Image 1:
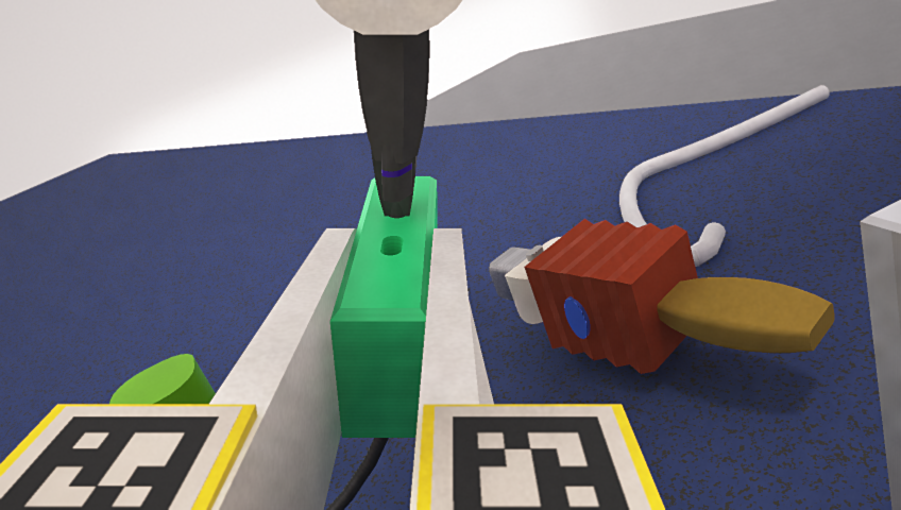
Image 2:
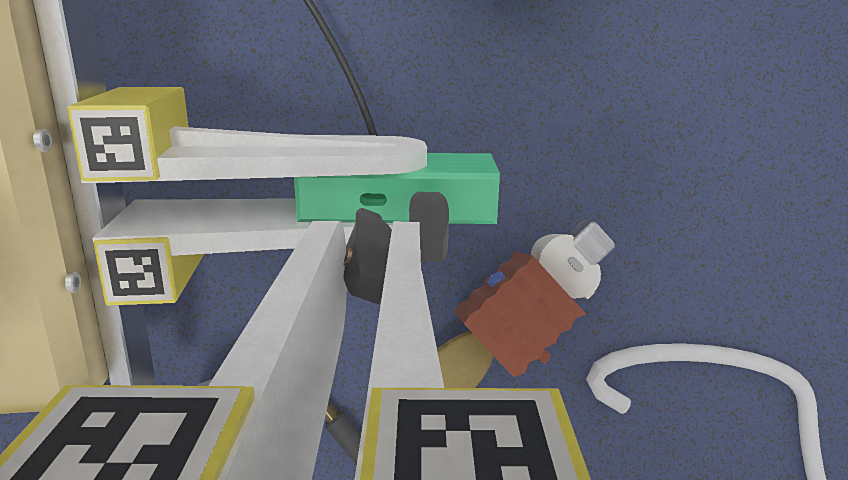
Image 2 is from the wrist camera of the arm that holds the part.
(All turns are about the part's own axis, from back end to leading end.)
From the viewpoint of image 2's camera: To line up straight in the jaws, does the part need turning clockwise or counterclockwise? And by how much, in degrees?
counterclockwise, 22.5 deg

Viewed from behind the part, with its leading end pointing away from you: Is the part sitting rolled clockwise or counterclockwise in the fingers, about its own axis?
clockwise

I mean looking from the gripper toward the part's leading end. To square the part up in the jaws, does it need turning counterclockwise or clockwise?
counterclockwise

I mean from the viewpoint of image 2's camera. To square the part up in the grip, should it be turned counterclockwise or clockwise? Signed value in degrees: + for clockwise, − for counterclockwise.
-22.5

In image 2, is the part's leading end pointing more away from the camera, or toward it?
away
